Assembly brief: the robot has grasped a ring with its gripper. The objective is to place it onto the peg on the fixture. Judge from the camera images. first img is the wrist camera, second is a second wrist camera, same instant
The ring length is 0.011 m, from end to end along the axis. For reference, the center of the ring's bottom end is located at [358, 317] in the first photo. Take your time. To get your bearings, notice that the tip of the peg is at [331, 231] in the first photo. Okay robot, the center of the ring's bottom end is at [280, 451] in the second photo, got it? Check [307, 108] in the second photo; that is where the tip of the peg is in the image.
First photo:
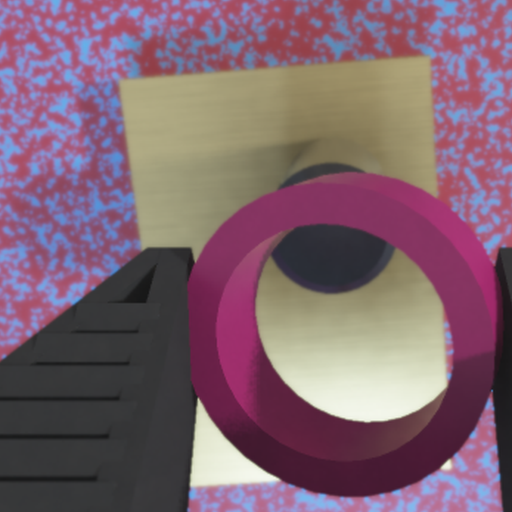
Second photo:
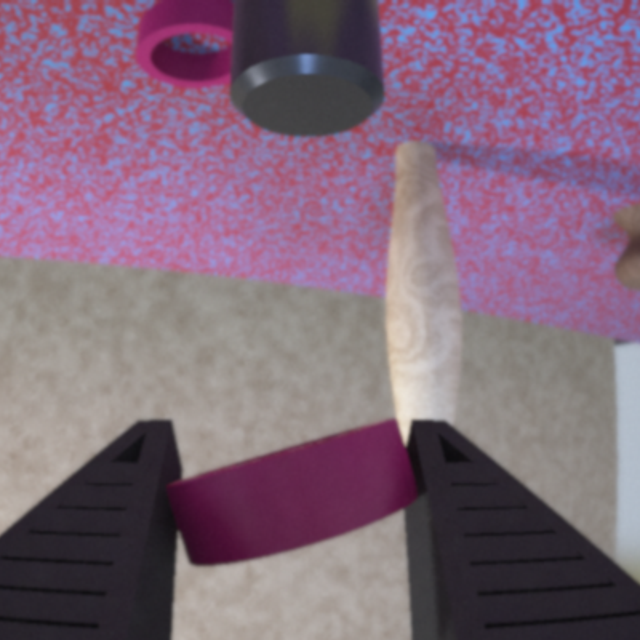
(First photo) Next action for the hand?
Swing the ring's back end 16 degrees right, pivoting on its leading end. Shift the ring 3.9 mm left and 0.5 mm down in the image. Then guide it straight on.
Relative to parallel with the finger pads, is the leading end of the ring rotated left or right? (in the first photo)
right
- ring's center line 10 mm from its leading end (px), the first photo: [332, 343]
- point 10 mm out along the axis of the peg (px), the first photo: [330, 243]
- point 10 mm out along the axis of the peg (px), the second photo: [308, 165]
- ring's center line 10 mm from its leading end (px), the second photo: [301, 520]
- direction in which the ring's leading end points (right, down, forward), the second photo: [-0.28, -0.96, 0.01]
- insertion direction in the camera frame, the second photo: [0.00, -1.00, 0.04]
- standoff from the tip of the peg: 51.8 mm
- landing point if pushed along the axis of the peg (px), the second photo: [281, 109]
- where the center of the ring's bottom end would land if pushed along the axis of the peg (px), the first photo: [353, 228]
